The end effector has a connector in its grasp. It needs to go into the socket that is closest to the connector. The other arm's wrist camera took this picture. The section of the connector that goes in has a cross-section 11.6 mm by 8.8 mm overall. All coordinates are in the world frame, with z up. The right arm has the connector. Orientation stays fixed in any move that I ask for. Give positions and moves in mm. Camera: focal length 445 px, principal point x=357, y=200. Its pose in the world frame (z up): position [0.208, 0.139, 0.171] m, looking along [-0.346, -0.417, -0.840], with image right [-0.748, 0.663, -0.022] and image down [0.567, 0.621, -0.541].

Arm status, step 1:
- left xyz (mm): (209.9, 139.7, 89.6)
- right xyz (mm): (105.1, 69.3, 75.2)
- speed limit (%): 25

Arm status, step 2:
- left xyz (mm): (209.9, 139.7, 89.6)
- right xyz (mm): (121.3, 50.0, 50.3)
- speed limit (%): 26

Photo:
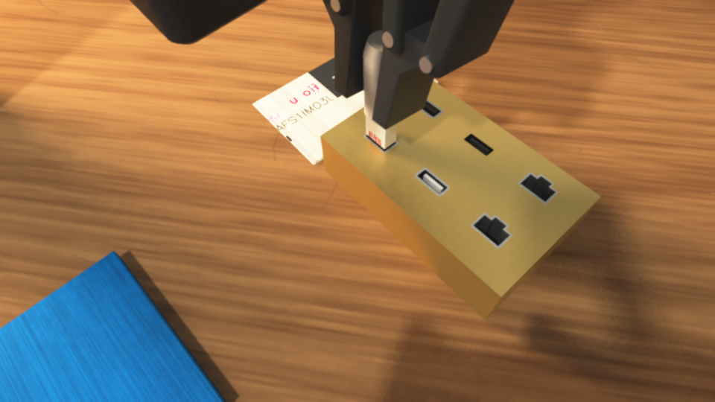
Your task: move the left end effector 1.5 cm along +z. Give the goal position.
(209.9, 139.7, 104.6)

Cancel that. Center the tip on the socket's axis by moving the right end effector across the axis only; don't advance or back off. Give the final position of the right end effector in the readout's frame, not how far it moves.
(121.3, 50.0, 50.3)
